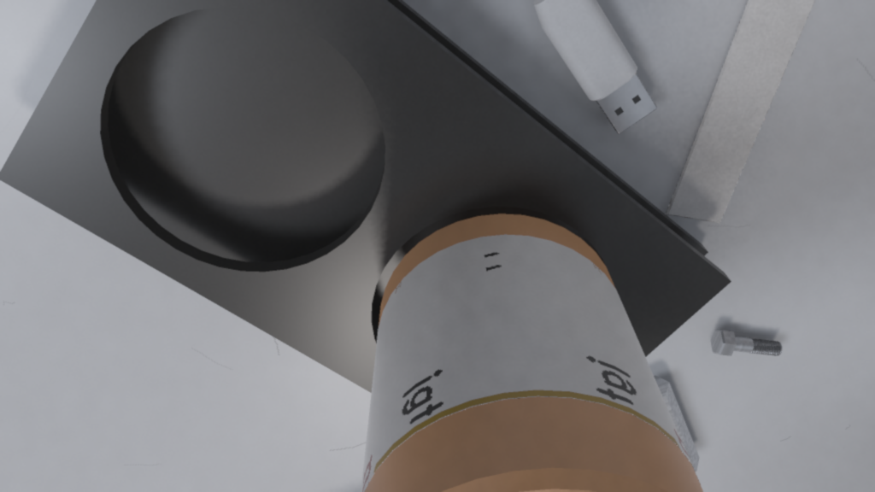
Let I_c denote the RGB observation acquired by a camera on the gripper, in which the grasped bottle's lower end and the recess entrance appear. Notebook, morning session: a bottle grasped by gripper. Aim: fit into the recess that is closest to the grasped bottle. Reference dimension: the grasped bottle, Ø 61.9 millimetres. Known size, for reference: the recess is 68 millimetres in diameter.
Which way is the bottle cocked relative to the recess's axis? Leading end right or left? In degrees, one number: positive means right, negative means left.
2.2
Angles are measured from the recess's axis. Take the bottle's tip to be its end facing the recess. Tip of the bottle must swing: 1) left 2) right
1
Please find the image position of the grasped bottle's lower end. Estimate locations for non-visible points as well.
(497, 315)
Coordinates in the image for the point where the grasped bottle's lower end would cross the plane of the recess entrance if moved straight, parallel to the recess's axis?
(493, 296)
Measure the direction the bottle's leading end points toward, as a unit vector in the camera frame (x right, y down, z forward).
[0.00, -0.48, 0.88]
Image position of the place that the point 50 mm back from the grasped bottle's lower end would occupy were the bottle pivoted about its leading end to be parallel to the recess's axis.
(528, 454)
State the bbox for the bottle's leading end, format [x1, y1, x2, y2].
[388, 217, 606, 400]
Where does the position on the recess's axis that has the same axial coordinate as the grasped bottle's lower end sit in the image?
(496, 335)
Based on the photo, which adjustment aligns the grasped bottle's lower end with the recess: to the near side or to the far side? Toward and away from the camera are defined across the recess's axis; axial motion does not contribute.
Far side
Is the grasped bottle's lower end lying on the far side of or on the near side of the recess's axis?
Near side
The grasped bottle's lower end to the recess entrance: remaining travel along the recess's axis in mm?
9 mm
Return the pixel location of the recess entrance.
(492, 316)
